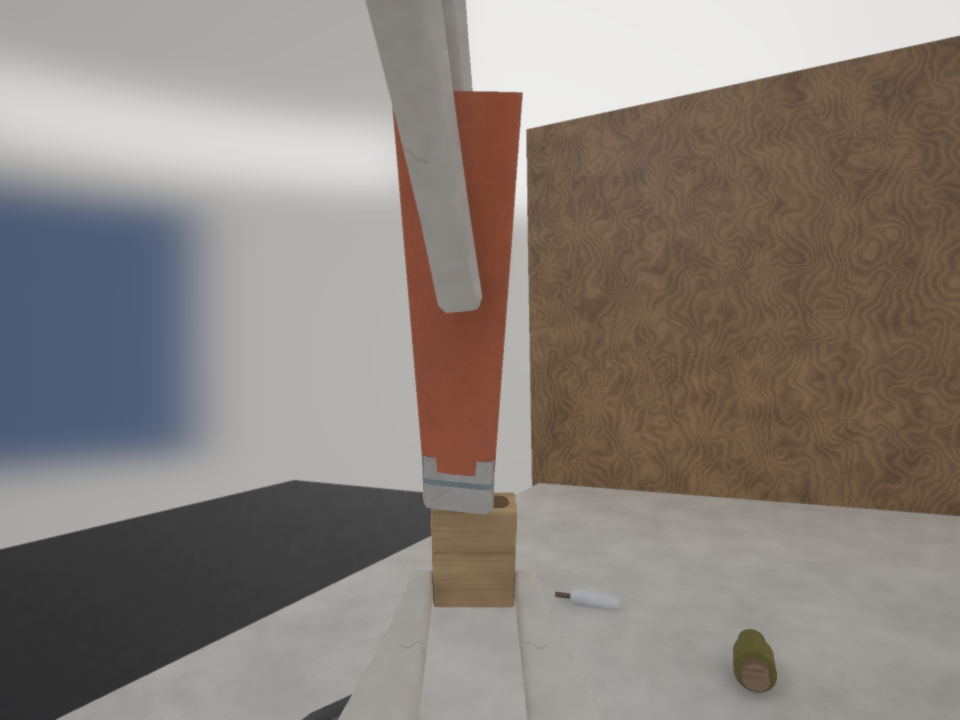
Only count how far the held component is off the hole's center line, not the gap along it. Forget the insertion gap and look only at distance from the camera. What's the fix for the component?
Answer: Move it away from the camera.
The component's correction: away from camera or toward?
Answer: Away from the camera.
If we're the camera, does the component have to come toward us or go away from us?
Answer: away from us
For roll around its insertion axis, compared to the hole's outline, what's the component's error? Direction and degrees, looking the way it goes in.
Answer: Clockwise 10°
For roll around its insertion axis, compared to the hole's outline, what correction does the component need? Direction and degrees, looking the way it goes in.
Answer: Counterclockwise 10°
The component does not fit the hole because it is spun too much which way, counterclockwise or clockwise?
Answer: clockwise
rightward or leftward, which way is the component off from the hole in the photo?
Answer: leftward
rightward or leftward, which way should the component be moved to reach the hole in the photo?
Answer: rightward
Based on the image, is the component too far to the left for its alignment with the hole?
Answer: Yes
